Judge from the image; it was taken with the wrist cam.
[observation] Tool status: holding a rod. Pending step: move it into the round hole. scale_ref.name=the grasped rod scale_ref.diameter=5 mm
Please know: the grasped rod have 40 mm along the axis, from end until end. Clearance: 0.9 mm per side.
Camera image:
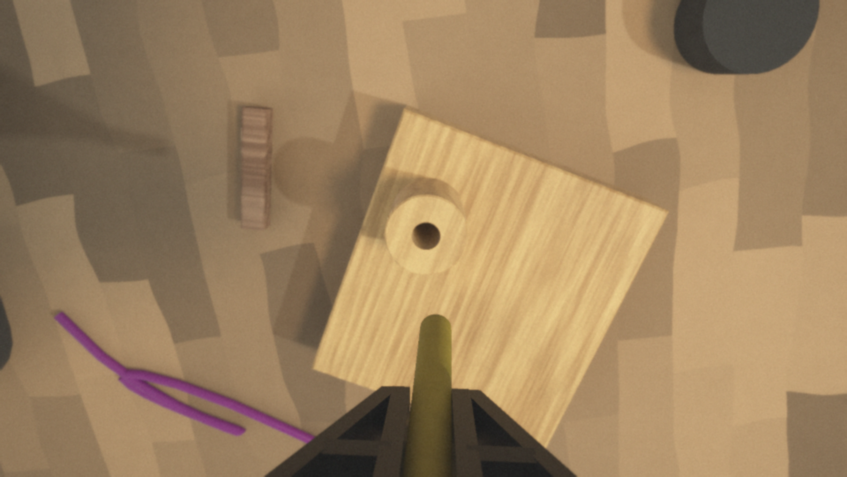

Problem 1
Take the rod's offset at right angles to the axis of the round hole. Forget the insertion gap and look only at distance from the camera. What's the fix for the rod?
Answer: Move it toward the camera.
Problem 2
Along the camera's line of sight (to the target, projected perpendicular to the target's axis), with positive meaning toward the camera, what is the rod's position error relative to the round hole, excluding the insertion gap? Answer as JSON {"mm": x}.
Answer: {"mm": -2}
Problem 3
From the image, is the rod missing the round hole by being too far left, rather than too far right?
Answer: No
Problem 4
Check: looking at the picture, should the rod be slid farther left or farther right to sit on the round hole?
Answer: Farther left
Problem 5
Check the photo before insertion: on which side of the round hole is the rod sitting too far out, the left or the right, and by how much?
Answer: The right, 3 mm
